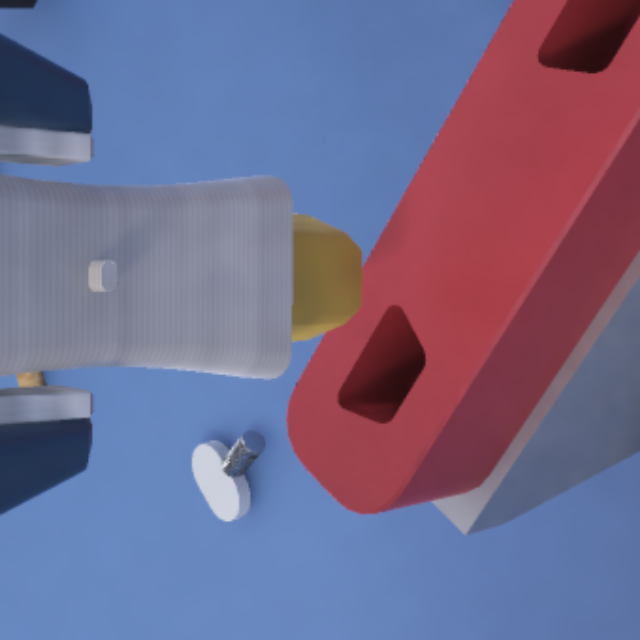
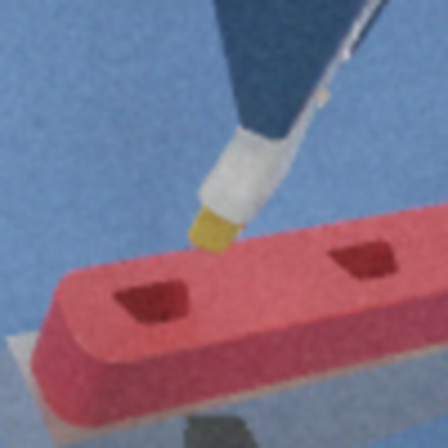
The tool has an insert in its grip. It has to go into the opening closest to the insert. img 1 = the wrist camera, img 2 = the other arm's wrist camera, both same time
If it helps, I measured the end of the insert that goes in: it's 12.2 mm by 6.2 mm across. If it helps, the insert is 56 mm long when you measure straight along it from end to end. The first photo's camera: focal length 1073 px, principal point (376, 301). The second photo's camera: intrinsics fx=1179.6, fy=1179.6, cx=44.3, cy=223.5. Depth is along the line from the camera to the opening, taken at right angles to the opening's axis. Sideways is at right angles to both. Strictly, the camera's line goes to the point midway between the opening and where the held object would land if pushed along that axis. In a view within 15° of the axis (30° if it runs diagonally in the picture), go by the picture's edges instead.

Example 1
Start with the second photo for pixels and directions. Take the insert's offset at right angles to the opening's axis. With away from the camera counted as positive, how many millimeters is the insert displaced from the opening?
9.2 mm
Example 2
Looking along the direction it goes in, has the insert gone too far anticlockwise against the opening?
Yes
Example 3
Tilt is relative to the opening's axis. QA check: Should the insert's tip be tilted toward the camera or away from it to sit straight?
The tip should be tilted 2° toward the camera.
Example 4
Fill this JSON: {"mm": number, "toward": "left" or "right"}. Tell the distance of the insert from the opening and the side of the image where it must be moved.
{"mm": 3.3, "toward": "left"}
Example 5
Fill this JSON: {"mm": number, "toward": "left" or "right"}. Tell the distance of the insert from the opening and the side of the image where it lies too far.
{"mm": 3.3, "toward": "right"}
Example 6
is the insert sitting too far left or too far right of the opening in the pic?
too far right
